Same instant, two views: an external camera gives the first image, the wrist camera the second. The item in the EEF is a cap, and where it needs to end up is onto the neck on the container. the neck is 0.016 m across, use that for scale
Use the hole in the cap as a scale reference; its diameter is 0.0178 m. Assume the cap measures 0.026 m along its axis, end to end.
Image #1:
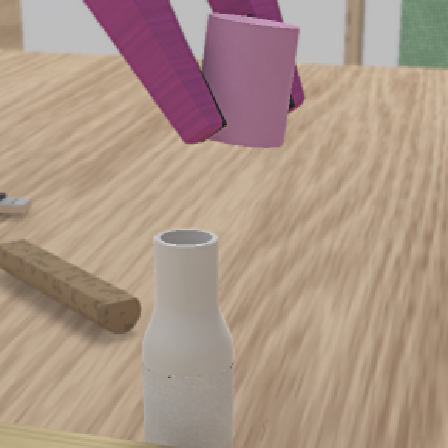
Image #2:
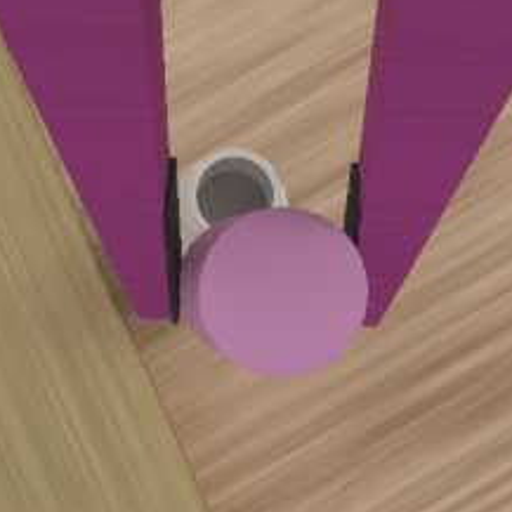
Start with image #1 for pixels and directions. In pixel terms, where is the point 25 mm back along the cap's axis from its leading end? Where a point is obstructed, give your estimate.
(253, 26)

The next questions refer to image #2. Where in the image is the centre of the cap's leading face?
(248, 287)

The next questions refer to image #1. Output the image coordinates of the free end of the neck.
(186, 237)

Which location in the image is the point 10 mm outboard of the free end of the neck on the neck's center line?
(185, 197)

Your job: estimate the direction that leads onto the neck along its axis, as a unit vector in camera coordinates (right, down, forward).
[-0.02, 0.92, 0.39]

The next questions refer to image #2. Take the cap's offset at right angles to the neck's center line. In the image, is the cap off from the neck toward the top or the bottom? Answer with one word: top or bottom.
bottom

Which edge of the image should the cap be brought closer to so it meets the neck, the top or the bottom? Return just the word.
top

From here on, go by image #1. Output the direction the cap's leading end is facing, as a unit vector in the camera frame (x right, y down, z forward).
[-0.14, 0.93, 0.35]

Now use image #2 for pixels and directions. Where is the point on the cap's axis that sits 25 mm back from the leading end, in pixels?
(282, 292)

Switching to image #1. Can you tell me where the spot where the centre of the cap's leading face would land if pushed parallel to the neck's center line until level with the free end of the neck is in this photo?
(238, 250)

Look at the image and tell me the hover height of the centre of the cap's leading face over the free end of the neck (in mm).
26.9 mm

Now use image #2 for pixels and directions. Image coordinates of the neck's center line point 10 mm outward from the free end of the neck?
(237, 187)

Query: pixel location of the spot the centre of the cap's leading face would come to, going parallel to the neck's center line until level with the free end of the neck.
(240, 294)

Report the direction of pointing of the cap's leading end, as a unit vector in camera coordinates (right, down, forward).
[-0.16, -0.04, 0.99]

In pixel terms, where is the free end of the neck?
(235, 195)

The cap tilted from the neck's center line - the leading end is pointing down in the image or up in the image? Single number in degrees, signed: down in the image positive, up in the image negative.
-4

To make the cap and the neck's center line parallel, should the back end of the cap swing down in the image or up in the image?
up

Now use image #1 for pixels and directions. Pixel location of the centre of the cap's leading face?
(239, 138)
